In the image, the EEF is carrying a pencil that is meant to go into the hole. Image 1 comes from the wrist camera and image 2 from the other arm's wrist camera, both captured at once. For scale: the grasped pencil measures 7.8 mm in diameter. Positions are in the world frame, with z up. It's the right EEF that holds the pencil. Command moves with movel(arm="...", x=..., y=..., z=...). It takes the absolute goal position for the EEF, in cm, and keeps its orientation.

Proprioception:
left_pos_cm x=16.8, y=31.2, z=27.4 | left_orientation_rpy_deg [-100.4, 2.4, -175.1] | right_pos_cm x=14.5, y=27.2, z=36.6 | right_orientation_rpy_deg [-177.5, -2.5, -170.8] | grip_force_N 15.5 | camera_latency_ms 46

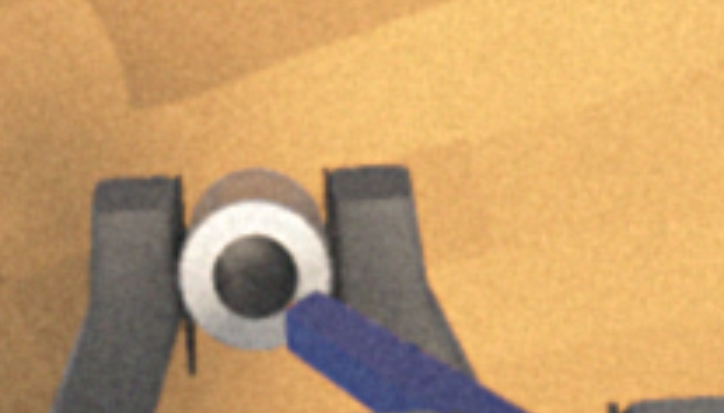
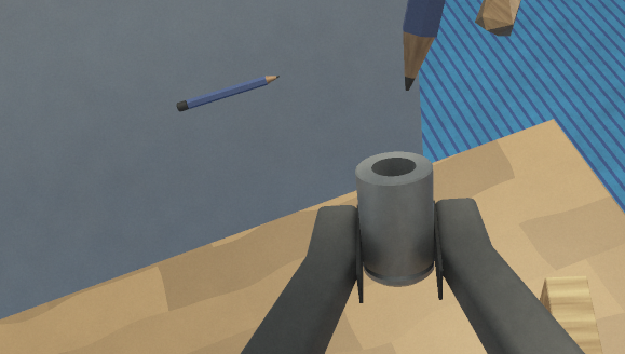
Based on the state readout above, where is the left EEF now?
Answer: x=16.8, y=31.2, z=27.4
